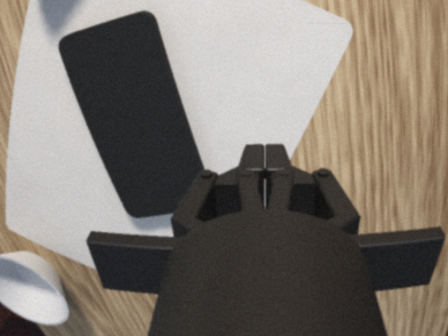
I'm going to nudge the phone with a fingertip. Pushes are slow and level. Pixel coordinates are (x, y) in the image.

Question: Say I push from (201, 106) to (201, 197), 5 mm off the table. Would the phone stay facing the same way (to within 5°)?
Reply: No.

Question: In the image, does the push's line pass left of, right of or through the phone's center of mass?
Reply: Right of it

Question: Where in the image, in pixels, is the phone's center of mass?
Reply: (137, 125)

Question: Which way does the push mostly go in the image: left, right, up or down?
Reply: down
